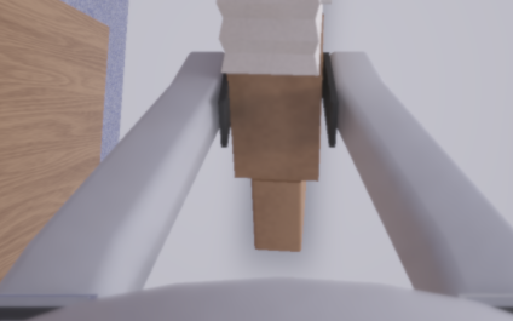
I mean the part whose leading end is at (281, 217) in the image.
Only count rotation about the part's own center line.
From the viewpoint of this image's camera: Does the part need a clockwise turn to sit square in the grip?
No
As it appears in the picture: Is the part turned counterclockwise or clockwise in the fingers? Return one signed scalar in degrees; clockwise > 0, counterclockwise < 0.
5
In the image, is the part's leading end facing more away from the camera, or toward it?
Away
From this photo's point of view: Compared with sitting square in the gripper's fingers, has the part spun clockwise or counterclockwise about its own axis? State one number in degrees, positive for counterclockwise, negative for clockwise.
-5
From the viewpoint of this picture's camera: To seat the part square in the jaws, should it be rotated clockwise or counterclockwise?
Counterclockwise
